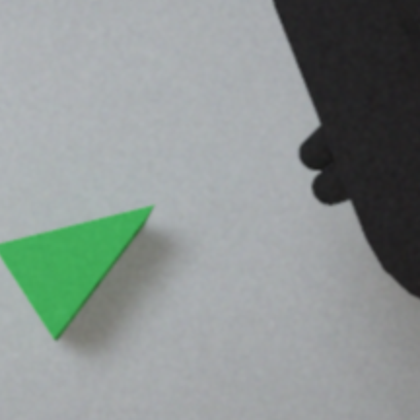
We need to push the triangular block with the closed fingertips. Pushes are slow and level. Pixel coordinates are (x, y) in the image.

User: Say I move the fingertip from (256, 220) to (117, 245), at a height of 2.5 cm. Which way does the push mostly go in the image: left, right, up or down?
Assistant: left

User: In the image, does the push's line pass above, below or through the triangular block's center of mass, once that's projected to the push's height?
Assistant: Above it

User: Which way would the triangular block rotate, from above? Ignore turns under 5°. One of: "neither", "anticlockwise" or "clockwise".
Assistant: anticlockwise
